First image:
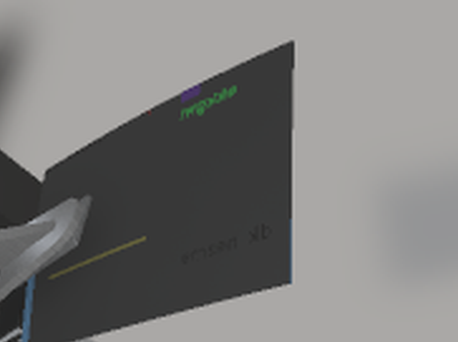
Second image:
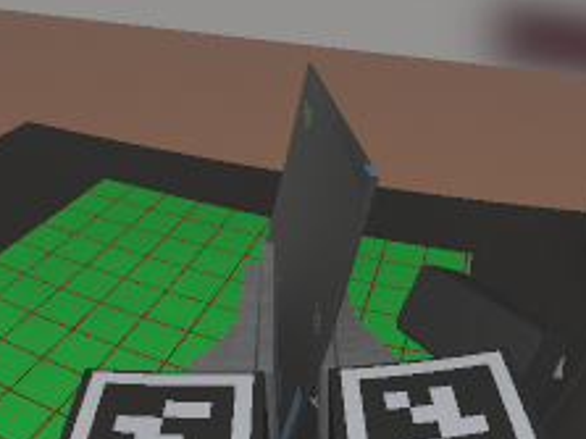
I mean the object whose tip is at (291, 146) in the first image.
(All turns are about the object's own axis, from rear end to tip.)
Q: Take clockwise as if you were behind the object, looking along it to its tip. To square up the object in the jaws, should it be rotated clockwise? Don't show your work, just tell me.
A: No
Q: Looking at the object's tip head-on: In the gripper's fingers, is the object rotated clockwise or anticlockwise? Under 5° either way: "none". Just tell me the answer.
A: Anticlockwise
